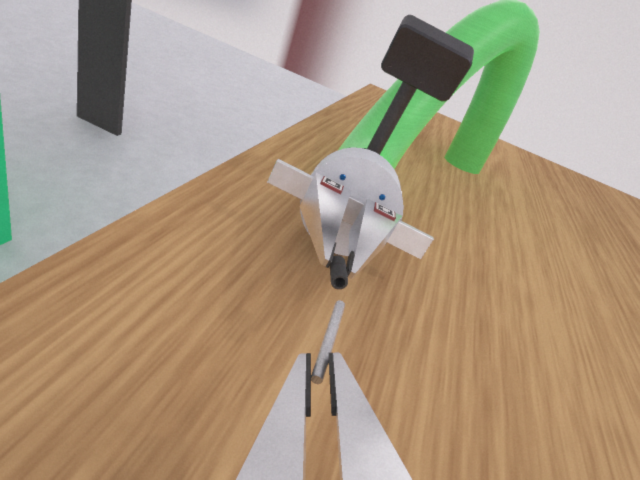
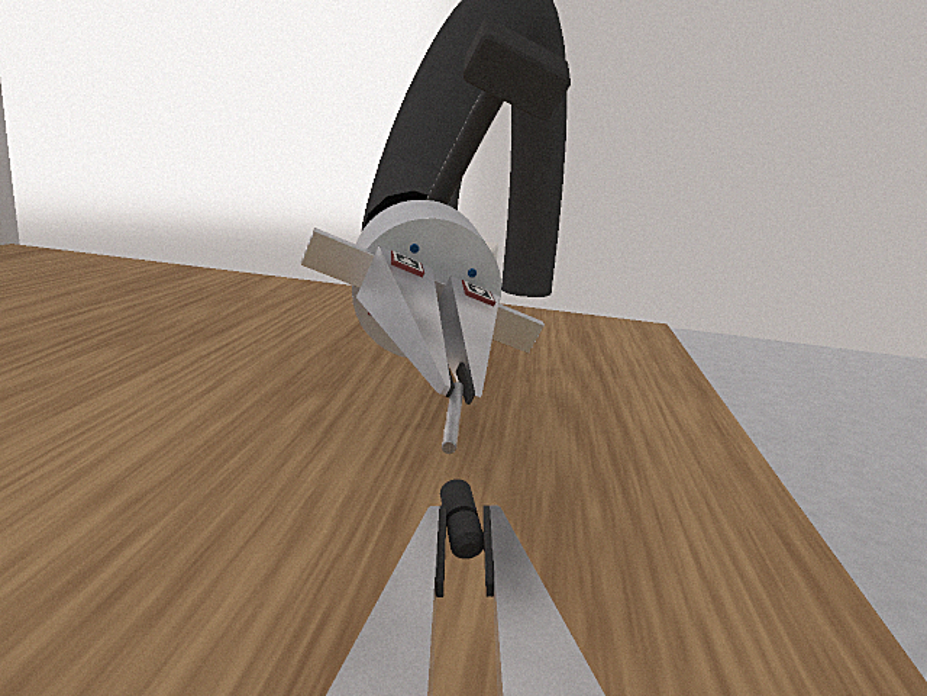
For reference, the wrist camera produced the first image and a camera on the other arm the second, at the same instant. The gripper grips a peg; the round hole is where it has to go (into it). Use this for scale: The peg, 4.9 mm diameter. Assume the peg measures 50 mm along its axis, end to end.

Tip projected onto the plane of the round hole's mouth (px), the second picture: (459, 490)
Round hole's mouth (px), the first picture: (339, 282)
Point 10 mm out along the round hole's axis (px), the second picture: (450, 470)
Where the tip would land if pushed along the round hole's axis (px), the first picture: (337, 281)
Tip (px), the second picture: (448, 448)
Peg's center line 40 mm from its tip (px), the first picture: (322, 362)
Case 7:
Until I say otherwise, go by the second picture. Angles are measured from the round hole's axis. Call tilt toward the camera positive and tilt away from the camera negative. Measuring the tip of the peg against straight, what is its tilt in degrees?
+9°
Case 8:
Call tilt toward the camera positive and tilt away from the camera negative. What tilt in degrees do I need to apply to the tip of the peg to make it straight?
-9°
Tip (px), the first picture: (340, 304)
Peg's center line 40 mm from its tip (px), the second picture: (456, 397)
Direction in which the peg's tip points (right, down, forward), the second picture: [-0.05, 0.33, -0.94]
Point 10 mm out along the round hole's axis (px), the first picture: (340, 293)
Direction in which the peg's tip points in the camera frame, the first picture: [0.22, -0.43, 0.87]
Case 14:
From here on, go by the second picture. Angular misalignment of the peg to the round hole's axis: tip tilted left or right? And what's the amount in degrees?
Left, 11°
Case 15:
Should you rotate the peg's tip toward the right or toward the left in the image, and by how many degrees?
Toward the right, 11°
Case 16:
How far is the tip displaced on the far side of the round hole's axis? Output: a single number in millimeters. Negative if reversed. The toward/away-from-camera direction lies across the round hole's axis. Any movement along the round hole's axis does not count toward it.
0.0
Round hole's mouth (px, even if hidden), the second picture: (455, 491)
